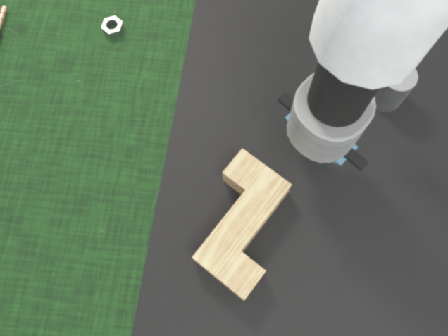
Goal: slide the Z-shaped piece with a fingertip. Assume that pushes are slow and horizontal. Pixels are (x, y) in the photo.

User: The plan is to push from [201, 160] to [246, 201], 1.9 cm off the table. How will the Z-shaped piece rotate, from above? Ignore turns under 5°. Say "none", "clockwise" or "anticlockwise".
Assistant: clockwise
